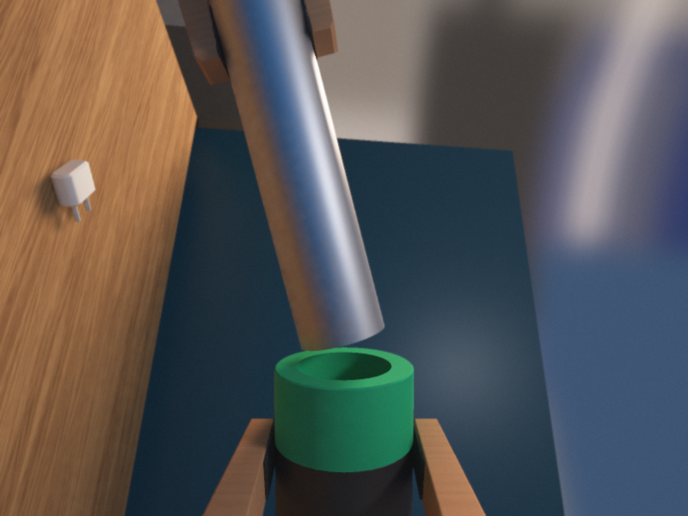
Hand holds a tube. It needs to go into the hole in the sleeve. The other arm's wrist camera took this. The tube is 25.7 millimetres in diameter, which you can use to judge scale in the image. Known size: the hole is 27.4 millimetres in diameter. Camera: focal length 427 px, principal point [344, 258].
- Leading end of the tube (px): [342, 336]
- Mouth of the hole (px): [343, 364]
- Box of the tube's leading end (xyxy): [301, 322, 384, 350]
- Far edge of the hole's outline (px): [343, 352]
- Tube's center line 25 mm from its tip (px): [321, 255]
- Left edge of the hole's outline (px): [296, 364]
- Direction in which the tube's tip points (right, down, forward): [0.25, 0.97, 0.03]
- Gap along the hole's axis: 7.2 mm
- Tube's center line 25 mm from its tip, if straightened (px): [342, 252]
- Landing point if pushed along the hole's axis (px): [342, 359]

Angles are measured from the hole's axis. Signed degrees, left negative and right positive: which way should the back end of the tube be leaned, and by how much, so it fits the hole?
+14.5°

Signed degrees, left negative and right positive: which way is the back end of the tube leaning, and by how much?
-14.5°

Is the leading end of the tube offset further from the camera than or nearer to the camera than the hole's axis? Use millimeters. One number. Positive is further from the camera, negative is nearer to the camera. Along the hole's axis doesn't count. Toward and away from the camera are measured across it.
5.2

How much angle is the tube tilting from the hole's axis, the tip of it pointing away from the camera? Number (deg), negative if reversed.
-0.8
